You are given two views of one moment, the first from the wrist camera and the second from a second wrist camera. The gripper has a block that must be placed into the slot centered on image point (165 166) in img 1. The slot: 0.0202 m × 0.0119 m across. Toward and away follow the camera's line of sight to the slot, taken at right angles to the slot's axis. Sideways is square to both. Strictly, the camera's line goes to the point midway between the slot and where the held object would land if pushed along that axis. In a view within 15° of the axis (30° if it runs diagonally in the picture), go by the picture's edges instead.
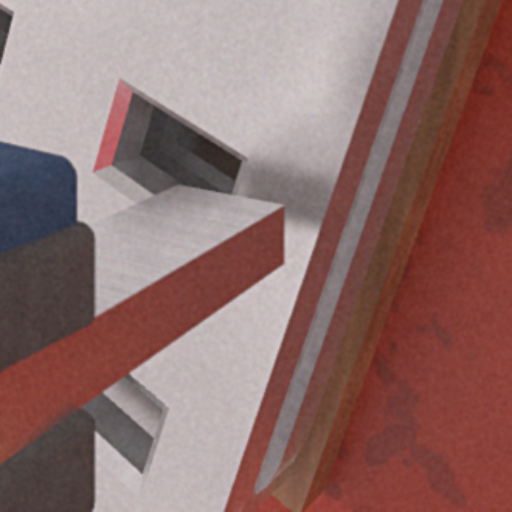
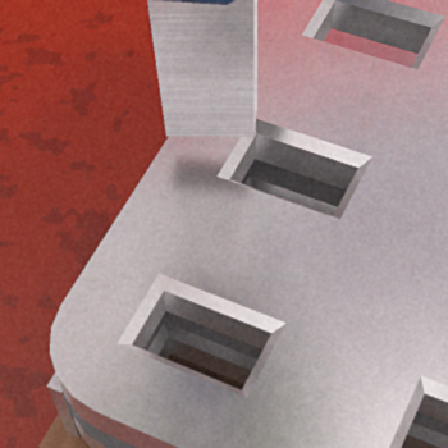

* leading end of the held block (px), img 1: (229, 223)
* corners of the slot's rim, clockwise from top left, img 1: (124, 93), (235, 163), (209, 243), (103, 168)
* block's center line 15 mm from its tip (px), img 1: (154, 265)
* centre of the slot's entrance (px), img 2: (294, 166)
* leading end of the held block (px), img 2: (211, 121)
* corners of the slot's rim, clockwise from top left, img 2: (257, 126), (360, 160), (334, 209), (229, 172)
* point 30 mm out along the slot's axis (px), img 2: (315, 10)
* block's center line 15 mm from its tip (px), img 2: (206, 44)
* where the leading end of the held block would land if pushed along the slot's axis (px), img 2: (212, 149)
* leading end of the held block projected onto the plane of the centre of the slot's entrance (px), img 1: (258, 208)
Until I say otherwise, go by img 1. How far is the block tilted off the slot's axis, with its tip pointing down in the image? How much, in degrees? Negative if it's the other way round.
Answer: -1
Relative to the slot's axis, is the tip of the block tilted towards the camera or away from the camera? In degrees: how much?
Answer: 3° away
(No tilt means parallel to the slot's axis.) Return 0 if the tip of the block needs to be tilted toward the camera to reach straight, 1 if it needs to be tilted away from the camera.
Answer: 0
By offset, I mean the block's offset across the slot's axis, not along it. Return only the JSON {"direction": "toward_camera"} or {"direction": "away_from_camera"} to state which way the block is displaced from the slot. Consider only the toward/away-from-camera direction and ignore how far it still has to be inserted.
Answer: {"direction": "toward_camera"}
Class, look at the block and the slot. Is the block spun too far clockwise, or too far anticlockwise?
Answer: anticlockwise
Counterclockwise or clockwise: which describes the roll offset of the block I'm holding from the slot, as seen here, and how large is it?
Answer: Counterclockwise, 20°.
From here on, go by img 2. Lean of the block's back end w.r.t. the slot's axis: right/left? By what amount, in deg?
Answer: 3° left
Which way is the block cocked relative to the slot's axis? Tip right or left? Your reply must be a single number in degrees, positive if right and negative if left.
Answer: +3
